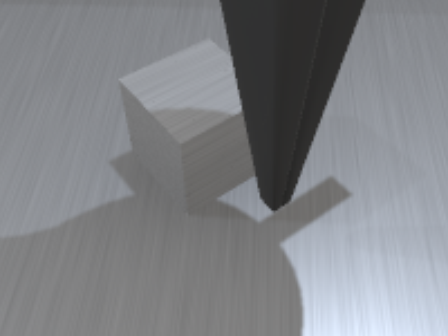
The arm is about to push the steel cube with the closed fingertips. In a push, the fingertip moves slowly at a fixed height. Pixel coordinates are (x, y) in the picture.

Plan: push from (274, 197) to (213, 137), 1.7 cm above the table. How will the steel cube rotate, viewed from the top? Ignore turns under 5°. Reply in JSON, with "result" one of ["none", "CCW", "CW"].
{"result": "none"}
